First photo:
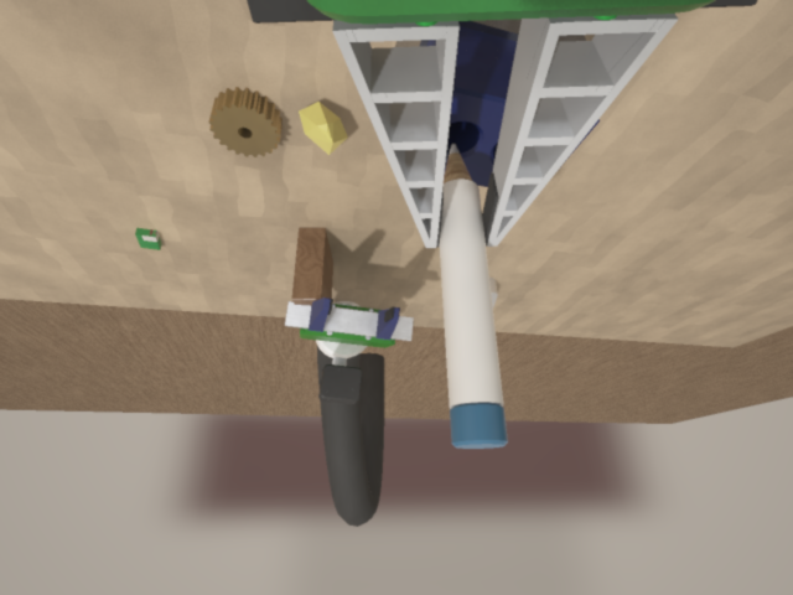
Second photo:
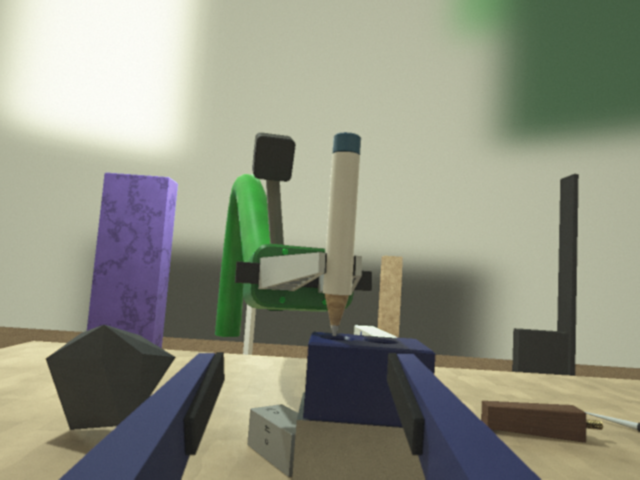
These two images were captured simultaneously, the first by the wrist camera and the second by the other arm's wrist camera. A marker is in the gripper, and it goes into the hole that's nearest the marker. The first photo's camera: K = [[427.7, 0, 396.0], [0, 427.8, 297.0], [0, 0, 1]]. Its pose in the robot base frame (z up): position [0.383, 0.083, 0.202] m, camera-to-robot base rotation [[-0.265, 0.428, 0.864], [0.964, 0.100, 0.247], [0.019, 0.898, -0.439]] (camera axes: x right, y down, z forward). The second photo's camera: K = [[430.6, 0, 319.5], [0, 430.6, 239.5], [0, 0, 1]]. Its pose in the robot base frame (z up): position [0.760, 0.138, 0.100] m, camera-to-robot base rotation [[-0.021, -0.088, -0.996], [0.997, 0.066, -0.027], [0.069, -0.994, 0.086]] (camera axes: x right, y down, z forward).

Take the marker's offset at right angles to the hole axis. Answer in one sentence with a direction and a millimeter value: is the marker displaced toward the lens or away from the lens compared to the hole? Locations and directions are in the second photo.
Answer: It is displaced 1.7 mm toward the lens.

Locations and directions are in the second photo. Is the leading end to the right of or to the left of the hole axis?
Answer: Left

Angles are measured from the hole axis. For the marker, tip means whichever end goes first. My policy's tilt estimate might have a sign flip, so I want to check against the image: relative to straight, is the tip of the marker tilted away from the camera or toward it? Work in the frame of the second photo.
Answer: The tip is tilted away from the camera.

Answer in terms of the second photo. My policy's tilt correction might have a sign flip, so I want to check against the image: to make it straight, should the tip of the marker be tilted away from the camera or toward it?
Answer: The tip should be tilted toward the camera.

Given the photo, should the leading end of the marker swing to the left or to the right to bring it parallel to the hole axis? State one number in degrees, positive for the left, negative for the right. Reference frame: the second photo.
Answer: 0
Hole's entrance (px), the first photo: (458, 141)
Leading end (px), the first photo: (453, 145)
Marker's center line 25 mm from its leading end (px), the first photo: (457, 194)
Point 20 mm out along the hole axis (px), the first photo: (463, 178)
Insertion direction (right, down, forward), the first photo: [-0.02, -0.90, 0.44]
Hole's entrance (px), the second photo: (337, 337)
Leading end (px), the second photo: (334, 335)
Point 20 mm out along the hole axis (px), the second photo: (339, 303)
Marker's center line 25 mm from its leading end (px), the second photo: (337, 292)
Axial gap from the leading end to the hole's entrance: 1.4 mm
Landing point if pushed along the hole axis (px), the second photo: (334, 338)
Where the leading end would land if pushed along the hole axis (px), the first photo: (453, 143)
